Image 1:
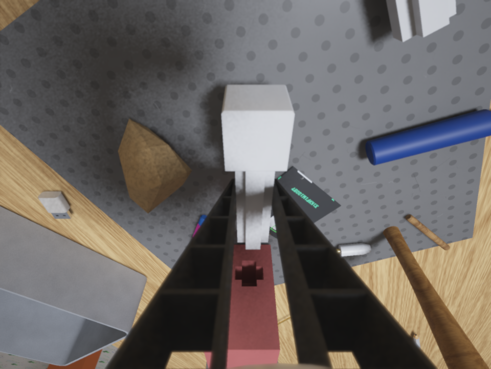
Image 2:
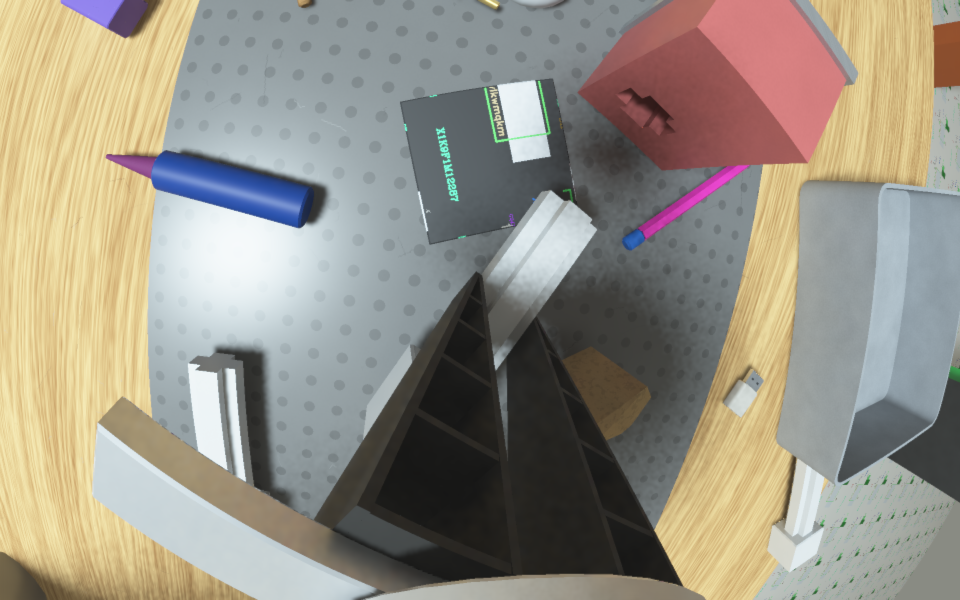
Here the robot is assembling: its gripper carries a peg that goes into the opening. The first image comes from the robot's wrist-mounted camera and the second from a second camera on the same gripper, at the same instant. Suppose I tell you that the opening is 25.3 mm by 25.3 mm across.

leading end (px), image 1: x=252, y=236
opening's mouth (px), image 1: x=249, y=272
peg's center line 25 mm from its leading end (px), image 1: x=253, y=214
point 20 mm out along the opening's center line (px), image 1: x=249, y=259
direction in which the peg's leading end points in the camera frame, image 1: [0.00, 0.74, 0.67]
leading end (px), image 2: x=569, y=210
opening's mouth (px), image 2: x=645, y=112
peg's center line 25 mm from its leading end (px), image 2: x=530, y=264
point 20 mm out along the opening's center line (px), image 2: x=619, y=149
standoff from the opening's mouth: 51.9 mm
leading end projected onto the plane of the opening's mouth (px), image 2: x=643, y=108
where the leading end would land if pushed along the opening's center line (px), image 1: x=251, y=274
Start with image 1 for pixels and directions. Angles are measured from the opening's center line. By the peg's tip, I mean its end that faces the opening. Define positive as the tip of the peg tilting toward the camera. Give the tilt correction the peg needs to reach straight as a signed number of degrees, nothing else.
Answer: 2.3
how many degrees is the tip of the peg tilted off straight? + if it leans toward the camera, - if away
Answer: -2.3°
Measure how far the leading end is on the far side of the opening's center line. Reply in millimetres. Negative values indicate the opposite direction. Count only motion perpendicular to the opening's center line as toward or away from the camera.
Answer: -1.0
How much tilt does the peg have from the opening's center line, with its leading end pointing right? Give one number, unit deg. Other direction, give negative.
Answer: -0.1
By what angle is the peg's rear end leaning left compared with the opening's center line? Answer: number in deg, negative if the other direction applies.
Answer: -0.1
